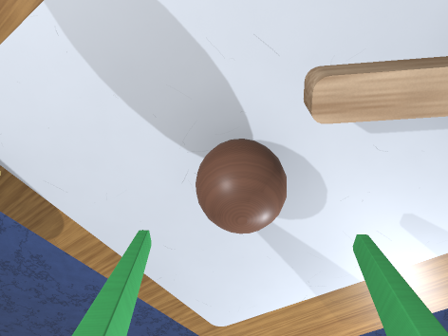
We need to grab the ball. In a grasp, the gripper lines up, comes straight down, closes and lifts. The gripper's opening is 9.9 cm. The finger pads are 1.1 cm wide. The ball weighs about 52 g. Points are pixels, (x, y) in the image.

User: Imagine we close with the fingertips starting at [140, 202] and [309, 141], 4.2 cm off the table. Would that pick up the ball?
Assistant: No.
